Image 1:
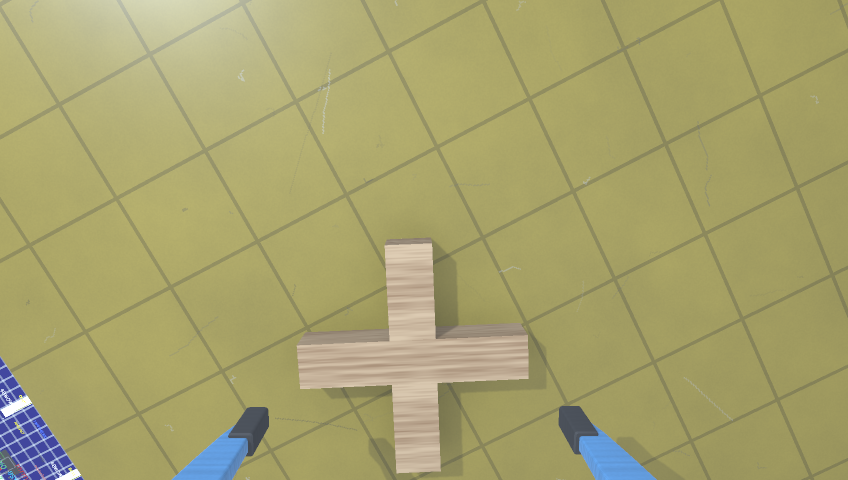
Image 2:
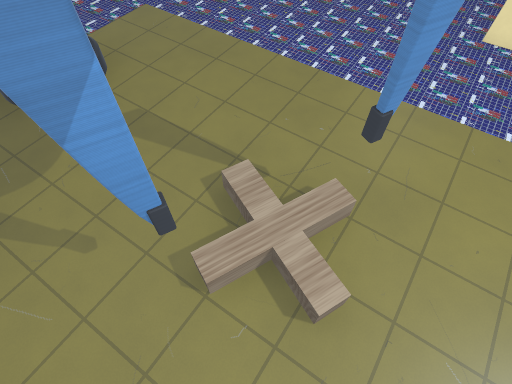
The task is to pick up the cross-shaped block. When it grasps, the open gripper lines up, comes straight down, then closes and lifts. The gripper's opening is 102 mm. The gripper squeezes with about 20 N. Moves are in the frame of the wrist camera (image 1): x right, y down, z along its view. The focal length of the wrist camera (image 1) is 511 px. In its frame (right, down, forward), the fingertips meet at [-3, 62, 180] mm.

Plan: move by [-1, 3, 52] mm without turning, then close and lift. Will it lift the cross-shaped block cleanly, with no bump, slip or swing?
Yes.

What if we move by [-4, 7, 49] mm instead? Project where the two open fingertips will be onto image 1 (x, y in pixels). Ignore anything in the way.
[294, 395] and [521, 394]

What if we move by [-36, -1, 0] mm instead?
[167, 414] and [457, 413]
